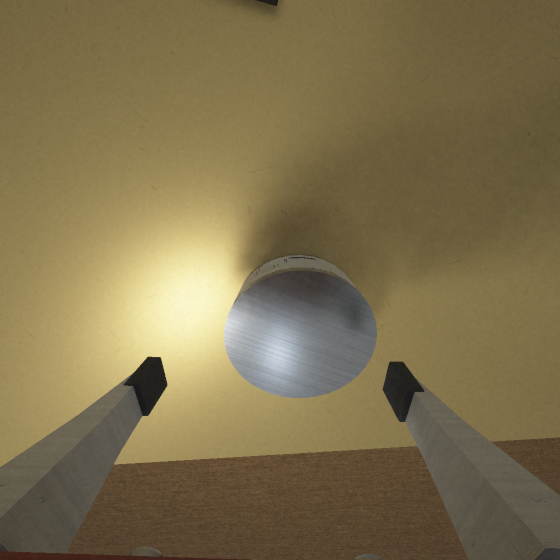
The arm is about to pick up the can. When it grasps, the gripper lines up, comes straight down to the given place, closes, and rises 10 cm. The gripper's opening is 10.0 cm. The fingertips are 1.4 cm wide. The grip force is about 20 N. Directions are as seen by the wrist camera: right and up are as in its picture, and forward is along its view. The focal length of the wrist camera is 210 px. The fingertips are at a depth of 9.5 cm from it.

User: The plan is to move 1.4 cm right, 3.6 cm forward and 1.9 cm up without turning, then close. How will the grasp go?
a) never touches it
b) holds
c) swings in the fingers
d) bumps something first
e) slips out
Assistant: b
